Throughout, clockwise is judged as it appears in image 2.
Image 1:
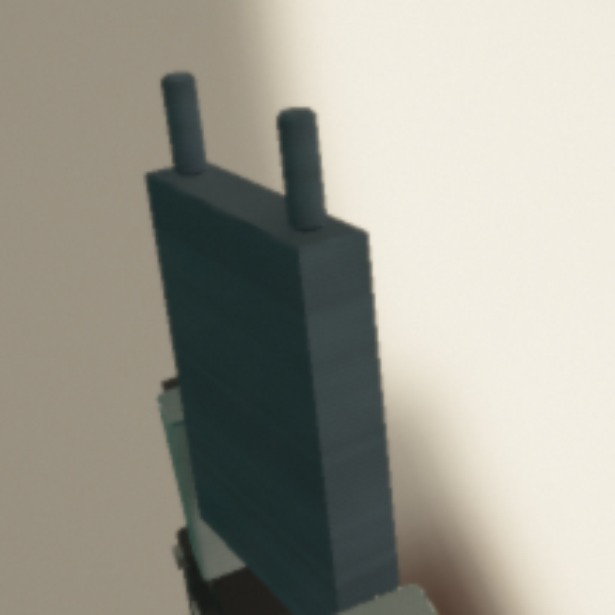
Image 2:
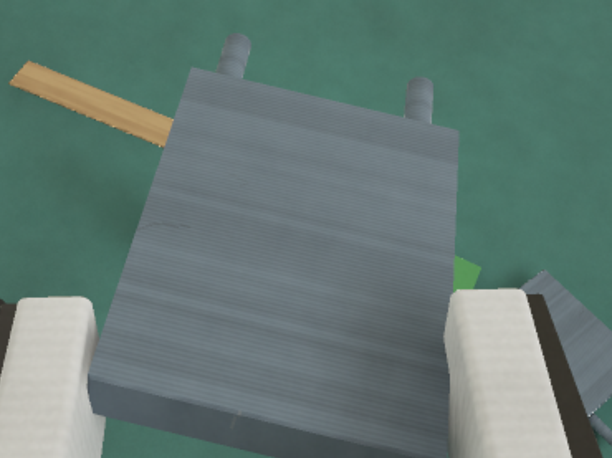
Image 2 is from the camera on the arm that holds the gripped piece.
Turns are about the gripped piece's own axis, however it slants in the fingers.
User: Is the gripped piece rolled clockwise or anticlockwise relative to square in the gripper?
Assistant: clockwise

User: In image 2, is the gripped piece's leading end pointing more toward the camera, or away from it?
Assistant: away
